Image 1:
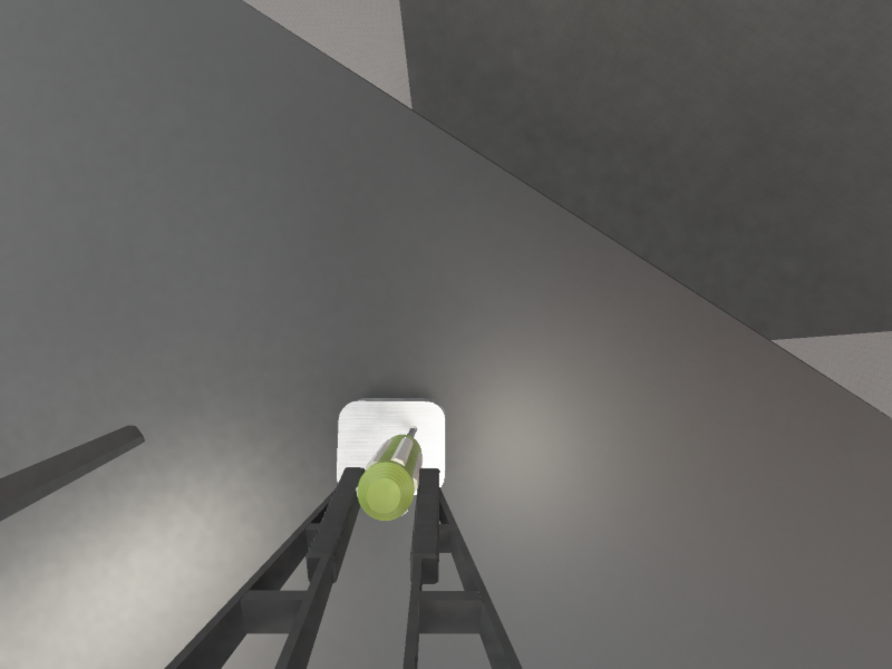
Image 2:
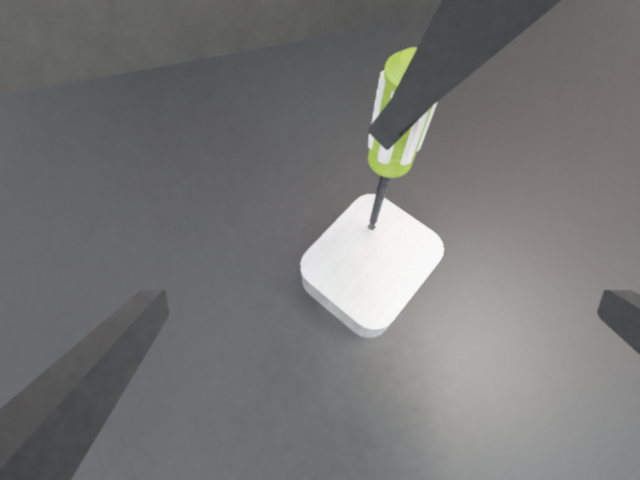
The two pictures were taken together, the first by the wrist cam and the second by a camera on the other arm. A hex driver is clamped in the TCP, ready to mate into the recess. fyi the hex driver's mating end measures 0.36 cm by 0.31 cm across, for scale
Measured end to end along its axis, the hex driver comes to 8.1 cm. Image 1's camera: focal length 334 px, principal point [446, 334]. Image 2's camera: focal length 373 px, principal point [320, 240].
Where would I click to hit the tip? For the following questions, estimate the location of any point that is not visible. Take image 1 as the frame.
[412, 431]
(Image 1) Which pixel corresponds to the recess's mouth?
[413, 429]
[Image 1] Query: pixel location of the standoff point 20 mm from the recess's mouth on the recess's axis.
[409, 438]
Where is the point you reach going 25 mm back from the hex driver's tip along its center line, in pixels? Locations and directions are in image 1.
[407, 443]
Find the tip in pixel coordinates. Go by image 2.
[372, 221]
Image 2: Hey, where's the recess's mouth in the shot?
[371, 226]
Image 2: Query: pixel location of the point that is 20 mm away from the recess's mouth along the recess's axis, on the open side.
[378, 202]
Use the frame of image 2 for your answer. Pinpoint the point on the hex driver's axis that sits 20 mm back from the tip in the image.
[379, 197]
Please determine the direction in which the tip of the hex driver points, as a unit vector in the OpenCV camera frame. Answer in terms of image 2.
[0.00, 0.44, 0.90]
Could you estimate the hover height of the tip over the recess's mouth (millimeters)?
5
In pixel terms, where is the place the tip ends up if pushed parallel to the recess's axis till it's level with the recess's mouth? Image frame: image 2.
[371, 226]
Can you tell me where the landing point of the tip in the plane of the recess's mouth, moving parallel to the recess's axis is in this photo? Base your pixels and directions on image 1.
[413, 429]
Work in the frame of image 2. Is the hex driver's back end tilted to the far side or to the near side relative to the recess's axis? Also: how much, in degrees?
0.1° to the near side
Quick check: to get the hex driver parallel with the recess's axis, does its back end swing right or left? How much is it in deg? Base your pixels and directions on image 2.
0.0°
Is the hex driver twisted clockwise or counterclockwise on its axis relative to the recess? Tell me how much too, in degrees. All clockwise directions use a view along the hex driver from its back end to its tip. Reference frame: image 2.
Hard to tell from this view: probably between 27.0° clockwise and 6.0° counterclockwise. A closer look or another angle would help.
